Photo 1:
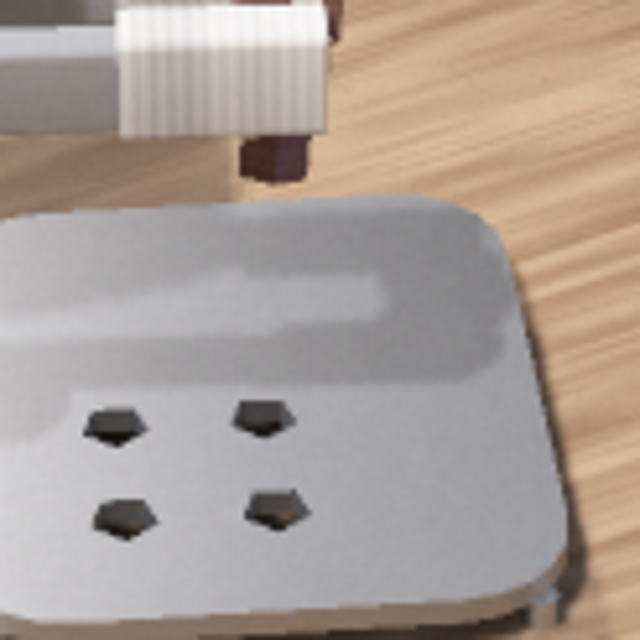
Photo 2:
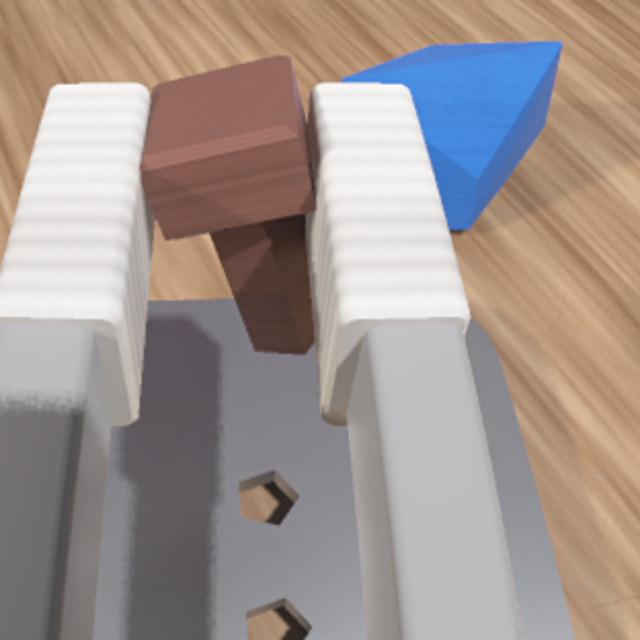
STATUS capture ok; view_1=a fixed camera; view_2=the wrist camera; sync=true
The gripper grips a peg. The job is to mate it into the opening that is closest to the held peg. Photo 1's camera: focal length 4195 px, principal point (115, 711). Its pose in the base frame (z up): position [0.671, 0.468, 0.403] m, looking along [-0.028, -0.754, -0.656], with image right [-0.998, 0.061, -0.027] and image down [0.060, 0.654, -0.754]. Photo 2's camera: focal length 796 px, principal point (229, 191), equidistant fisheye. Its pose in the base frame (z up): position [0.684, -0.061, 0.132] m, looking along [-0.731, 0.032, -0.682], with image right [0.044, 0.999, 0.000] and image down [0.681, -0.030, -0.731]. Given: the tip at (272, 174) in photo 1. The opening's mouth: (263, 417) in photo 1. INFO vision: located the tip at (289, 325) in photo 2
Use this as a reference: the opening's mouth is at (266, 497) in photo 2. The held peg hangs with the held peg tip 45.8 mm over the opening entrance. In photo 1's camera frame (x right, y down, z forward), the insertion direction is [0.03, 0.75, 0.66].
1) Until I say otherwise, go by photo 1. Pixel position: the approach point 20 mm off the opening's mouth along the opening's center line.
(262, 312)
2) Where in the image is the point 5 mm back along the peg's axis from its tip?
(274, 142)
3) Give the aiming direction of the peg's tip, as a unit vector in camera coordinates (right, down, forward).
[-0.06, 0.90, 0.43]
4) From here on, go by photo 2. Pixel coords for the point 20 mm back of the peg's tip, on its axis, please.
(247, 199)
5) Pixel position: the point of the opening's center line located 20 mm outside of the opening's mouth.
(272, 440)
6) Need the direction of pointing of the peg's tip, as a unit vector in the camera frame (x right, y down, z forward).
[0.27, 0.77, 0.58]
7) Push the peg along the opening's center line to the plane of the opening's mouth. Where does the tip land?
(273, 490)
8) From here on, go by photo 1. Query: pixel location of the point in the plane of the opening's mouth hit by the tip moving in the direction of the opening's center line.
(272, 421)
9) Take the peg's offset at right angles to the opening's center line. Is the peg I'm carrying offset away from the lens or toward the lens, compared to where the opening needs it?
It's offset toward the lens.
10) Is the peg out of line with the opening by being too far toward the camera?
Yes
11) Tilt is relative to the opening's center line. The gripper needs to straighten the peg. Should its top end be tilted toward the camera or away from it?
toward
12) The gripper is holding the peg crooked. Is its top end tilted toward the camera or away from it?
away
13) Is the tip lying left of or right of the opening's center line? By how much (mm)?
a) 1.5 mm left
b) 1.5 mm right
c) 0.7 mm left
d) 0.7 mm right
b
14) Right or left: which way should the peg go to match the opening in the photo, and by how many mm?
Left, 1.5 mm
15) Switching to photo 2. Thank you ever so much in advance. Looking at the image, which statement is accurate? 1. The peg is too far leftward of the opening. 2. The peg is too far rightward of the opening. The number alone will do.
2
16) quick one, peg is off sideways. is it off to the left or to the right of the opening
to the right
